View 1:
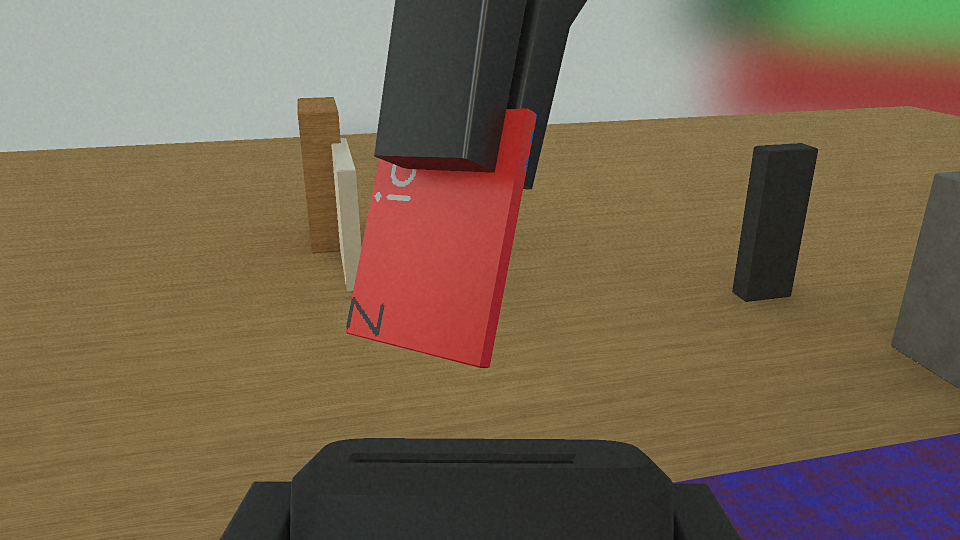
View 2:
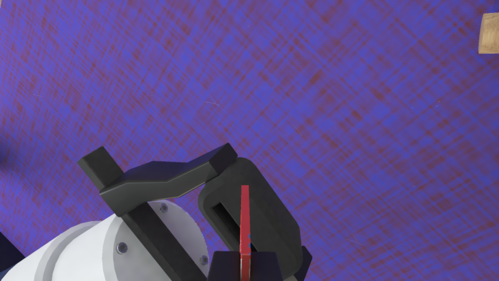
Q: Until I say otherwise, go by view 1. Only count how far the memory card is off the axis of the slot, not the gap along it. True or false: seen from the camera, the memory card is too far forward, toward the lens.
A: False
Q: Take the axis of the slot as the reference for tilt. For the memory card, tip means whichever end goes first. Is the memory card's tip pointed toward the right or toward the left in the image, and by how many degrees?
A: Toward the left, 10°
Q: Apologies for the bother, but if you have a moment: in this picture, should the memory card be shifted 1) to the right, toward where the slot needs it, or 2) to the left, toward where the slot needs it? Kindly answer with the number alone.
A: 1
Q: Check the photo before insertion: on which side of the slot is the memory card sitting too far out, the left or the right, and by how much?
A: The left, 6.7 mm
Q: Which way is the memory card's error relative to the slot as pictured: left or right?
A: Left
